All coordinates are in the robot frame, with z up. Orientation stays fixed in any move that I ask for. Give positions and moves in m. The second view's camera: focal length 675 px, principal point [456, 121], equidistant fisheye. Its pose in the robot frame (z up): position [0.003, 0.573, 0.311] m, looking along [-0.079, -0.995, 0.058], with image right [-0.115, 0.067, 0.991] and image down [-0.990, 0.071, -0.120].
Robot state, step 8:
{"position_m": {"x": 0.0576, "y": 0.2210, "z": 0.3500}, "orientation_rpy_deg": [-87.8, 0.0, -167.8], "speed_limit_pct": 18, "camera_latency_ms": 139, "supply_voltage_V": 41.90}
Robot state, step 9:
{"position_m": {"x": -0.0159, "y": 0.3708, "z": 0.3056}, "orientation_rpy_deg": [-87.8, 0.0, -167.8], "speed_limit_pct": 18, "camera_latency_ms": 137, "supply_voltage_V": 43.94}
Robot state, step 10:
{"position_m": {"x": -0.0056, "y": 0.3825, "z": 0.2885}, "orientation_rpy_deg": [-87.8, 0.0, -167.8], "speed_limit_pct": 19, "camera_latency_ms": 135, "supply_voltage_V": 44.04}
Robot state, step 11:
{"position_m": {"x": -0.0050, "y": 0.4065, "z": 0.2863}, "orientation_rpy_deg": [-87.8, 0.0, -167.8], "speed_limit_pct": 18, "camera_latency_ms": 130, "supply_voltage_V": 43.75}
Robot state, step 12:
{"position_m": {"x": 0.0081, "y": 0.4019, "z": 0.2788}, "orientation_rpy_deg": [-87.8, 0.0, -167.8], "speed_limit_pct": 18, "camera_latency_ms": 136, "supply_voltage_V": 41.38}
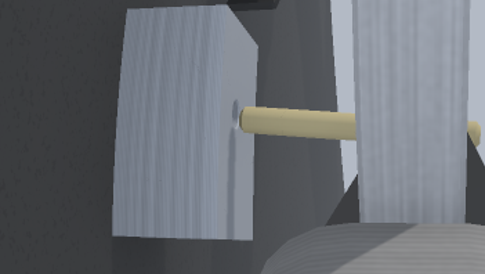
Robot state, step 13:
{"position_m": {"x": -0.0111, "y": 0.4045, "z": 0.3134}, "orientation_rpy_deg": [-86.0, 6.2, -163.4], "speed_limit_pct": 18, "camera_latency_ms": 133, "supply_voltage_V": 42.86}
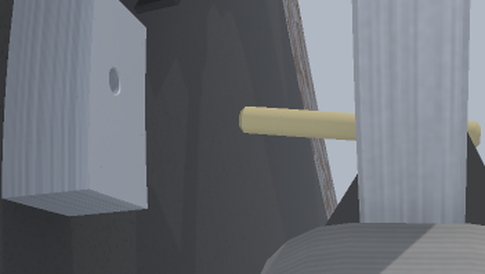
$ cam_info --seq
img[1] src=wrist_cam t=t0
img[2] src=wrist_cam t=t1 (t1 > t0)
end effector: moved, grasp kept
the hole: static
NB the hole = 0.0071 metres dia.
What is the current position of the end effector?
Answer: {"x": -0.0111, "y": 0.4045, "z": 0.3134}
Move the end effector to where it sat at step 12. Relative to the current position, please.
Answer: {"x": 0.0192, "y": -0.0026, "z": -0.0346}
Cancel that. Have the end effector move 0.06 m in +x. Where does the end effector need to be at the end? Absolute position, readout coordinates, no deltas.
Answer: {"x": 0.0489, "y": 0.4045, "z": 0.3134}
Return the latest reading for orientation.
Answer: [-86.0, 6.2, -163.4]
